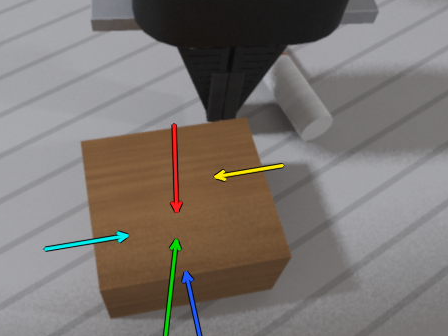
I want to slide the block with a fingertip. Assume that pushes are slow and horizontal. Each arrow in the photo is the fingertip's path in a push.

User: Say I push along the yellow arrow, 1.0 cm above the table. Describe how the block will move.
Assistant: It slides, and turns counterclockwise by about 15° (seen from above).
